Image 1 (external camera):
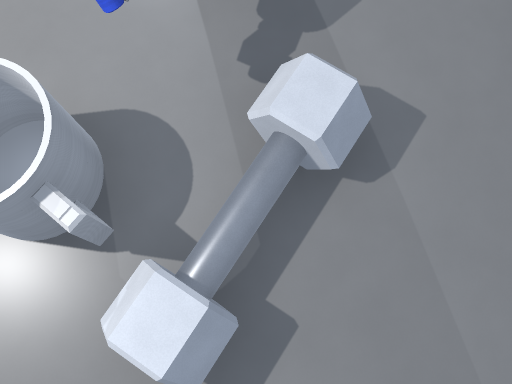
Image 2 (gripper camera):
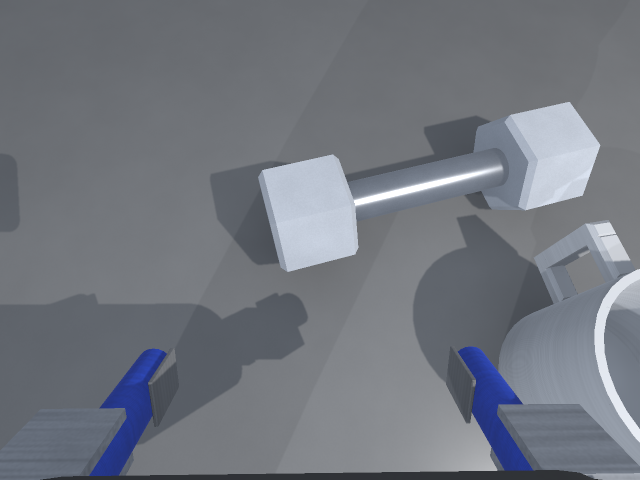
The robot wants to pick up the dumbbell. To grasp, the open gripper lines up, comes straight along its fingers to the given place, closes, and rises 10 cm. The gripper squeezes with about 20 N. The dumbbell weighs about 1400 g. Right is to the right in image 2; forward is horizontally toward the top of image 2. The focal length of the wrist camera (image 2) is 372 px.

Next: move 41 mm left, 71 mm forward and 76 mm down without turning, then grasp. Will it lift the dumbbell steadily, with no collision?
No

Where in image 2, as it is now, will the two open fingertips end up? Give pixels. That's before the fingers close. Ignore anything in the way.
[169, 252] and [321, 251]

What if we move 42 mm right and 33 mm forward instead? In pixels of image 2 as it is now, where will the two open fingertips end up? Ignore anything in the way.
[307, 273] and [549, 272]

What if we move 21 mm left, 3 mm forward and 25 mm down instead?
[146, 366] and [374, 364]
